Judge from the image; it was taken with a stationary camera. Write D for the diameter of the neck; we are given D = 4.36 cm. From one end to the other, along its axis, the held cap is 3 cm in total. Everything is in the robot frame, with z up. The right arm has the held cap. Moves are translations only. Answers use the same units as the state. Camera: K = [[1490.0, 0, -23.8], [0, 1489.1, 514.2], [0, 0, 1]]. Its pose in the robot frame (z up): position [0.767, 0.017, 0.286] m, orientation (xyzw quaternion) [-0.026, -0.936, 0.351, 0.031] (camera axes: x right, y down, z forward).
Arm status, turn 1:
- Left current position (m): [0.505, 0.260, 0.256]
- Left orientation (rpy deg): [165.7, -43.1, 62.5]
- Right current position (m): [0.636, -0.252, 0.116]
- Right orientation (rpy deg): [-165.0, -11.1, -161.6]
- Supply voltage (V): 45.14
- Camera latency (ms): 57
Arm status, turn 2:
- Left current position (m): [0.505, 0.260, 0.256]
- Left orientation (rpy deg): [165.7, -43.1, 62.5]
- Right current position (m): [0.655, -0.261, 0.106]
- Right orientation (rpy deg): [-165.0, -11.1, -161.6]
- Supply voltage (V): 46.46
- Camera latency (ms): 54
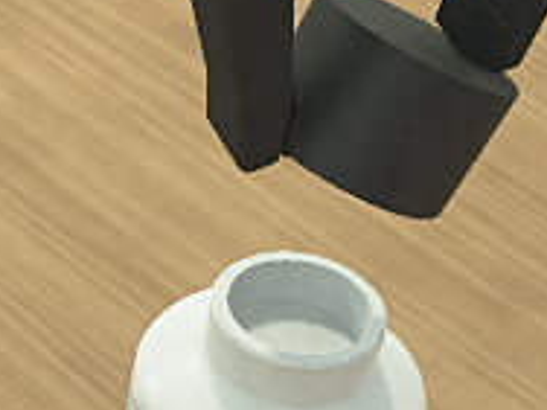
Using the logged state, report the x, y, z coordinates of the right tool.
[0.655, -0.261, 0.106]

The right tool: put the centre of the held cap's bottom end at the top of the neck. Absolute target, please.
[0.657, -0.260, 0.064]

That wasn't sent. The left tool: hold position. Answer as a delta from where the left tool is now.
[0.000, 0.000, 0.000]
